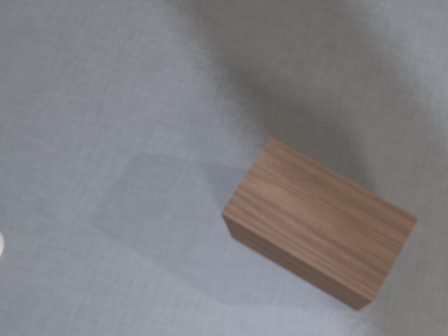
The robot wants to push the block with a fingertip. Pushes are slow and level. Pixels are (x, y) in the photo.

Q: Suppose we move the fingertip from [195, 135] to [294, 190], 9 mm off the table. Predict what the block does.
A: It slides, and turns clockwise by about 20° (seen from above).
